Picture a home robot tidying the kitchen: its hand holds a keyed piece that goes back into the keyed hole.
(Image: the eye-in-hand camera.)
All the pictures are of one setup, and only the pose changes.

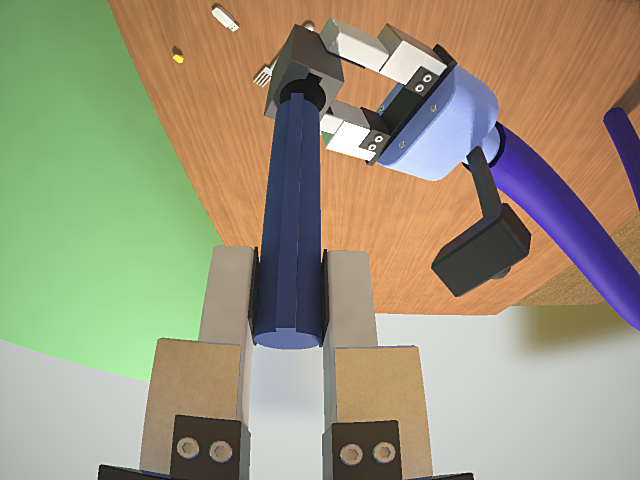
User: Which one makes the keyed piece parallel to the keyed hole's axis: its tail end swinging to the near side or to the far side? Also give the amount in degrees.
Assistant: near side, 6°
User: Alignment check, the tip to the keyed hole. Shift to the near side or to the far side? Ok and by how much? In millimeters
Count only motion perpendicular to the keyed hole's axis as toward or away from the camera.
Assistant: near side, 5.9 mm
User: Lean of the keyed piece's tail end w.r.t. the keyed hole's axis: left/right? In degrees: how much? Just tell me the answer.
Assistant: 0°
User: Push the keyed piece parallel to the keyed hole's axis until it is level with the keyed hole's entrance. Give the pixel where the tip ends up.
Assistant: [297, 109]
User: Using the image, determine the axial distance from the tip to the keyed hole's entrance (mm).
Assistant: 6.7 mm

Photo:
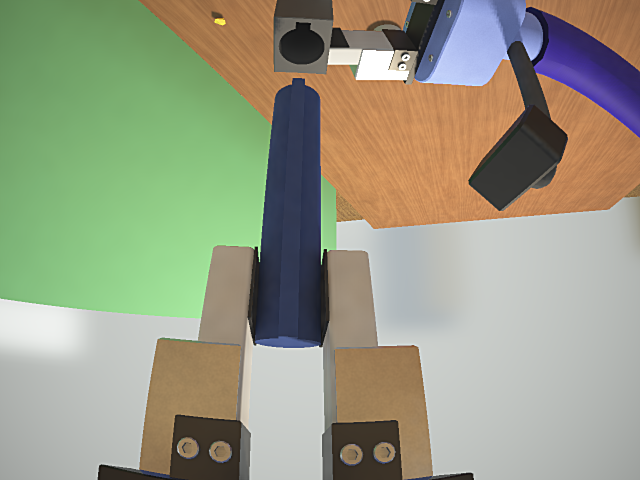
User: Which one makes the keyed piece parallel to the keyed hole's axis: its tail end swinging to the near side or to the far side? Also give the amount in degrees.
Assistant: 0°
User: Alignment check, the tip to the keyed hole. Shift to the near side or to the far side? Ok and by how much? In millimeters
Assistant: near side, 11.0 mm
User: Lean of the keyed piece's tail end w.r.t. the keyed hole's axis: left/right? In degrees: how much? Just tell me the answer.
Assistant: 0°
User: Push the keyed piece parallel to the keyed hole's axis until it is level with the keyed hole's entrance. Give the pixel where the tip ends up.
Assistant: [299, 64]
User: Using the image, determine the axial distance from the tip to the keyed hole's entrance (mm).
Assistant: 28.9 mm
